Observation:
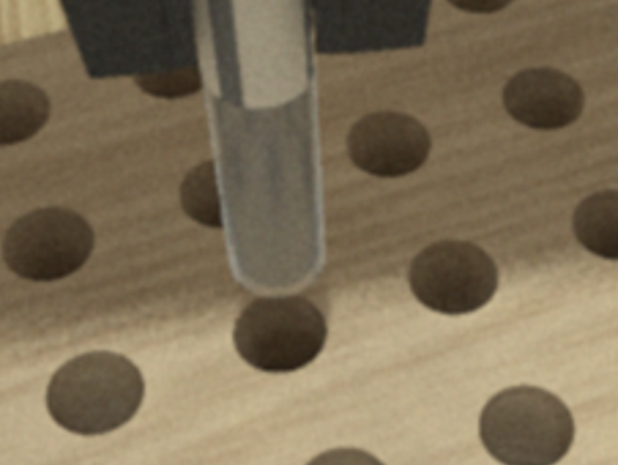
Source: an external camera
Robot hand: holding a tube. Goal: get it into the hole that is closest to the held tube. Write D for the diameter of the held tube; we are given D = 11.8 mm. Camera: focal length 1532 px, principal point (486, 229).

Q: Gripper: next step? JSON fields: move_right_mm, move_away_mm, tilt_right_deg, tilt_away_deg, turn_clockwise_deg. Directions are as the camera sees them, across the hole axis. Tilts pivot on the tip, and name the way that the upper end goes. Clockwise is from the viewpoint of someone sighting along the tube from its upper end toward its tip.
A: {"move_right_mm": -0.6, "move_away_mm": 3.4, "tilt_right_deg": 0, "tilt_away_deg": 0, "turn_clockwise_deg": 0}
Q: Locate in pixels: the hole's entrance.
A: (280, 332)
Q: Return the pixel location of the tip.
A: (277, 260)
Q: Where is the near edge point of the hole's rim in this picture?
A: (284, 373)
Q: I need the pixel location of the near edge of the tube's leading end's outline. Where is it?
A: (281, 296)
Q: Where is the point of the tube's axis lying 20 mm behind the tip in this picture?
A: (268, 161)
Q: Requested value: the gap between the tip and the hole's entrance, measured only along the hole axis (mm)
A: 22.3
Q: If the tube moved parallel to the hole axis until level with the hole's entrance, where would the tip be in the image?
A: (287, 353)
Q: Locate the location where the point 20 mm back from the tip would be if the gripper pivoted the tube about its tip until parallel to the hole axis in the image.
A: (268, 161)
